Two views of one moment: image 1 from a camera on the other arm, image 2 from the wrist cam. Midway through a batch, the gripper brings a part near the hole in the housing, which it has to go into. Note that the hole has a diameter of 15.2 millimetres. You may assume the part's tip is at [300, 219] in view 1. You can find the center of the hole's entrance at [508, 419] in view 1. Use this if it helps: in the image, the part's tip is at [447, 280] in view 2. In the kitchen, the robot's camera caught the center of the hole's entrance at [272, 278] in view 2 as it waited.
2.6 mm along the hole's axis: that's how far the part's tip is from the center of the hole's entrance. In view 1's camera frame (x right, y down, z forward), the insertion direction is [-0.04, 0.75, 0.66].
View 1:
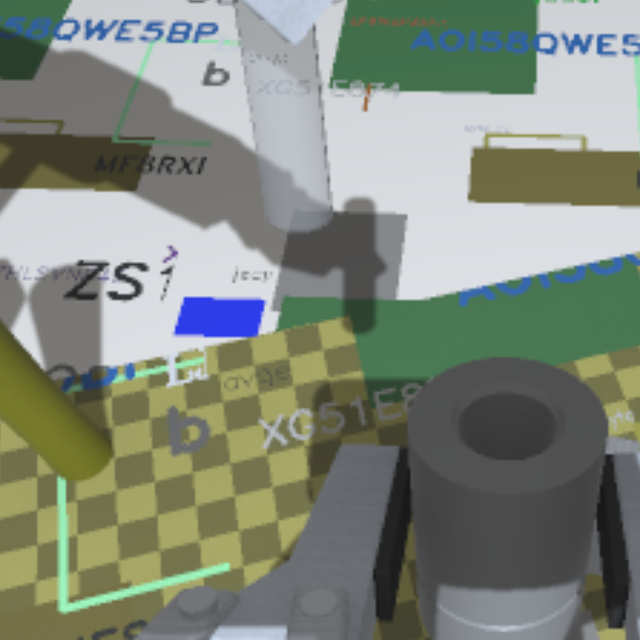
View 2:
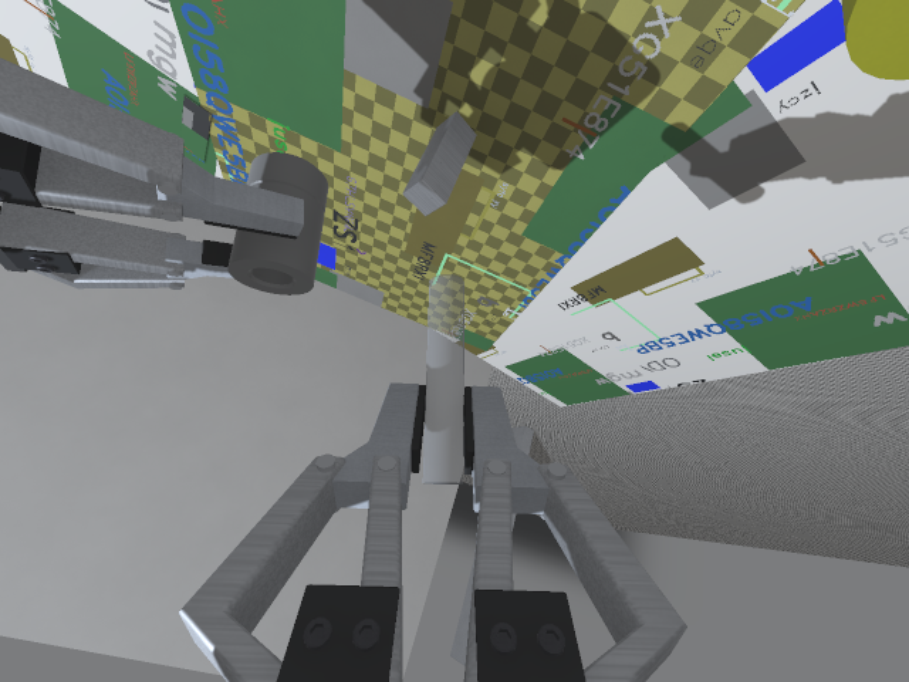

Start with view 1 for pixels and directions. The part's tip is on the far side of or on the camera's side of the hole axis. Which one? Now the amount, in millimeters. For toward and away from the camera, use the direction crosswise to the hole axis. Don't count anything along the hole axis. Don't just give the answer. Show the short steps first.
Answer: View 1: tip at [300, 219], hole at [508, 419]
View 2: tip at [447, 280], hole at [272, 278]
Let g be the gap along the axis, d the offset away from view 1's camera, and s the offset to the right in view 1
s ≈ -32.7 mm
In view 1 it looks 38.0 mm out along the axis: 0.73 g + 0.67 d + 0.12 s = 38.0
In view 2 it looks 56.8 mm across the axis (right is positive): 1.0 d + 0.09 s = 56.8
Solving: g = 2.6 mm, d = 59.7 mm
Answer: Far side, 59.7 mm
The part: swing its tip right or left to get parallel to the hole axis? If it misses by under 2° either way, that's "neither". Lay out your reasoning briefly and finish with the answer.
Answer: Tip at [300, 219]
30 mm back along its center line: [281, 64]
If it were straight, that would be at [277, 66]
The difference has a component of 3.7 px right
At about 5.88 px/mm, that's 3.7 / 5.88 = 0.6 mm
Its rear end leans asin(0.6 / 30) = 1° that way, so its tip points left
Answer: neither
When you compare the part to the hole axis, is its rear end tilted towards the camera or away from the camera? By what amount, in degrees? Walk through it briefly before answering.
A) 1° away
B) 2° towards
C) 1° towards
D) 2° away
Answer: If it were straight, the part would be seen about 61° from end-on
It's seen about 63° from end-on
Its rear end leans 63 - 61 = 2° away from the camera, so its tip points towards the camera
Answer: D
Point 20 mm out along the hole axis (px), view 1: [512, 312]
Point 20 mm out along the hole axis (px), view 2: [263, 327]
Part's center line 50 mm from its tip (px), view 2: [444, 420]
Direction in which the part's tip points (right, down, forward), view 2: [0.01, -0.96, 0.28]
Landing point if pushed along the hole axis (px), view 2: [447, 274]
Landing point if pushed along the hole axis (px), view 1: [301, 231]
